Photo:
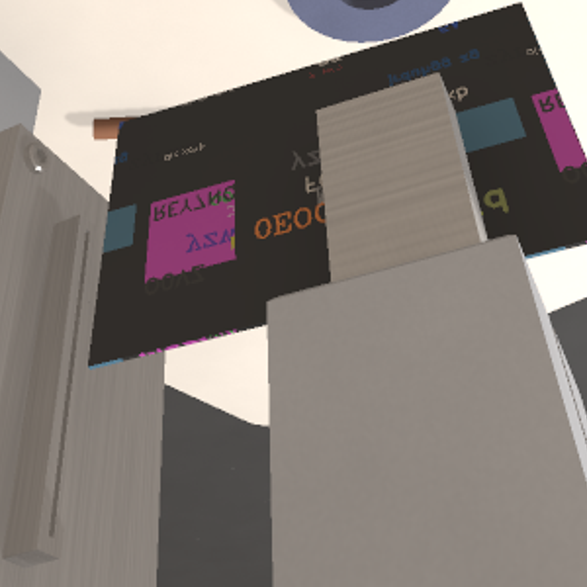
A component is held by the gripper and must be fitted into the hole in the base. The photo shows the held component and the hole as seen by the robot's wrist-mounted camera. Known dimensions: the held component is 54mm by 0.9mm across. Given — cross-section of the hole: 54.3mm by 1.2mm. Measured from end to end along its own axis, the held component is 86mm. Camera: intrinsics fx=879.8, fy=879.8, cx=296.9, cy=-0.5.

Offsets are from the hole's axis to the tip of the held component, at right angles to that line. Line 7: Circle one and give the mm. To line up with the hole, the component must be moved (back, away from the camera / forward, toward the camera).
Forward, toward the camera, 8.1 mm
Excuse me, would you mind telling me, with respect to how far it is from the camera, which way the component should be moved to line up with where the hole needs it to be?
Nearer the camera
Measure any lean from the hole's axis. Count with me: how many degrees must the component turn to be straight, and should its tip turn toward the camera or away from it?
5.7 degrees, away from the camera.
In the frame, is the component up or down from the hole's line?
It's up from the line in the frame.
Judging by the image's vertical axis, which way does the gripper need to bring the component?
Down
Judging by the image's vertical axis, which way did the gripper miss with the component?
Up
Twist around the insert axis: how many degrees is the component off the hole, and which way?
2.7°, clockwise
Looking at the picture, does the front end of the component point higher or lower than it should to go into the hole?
higher
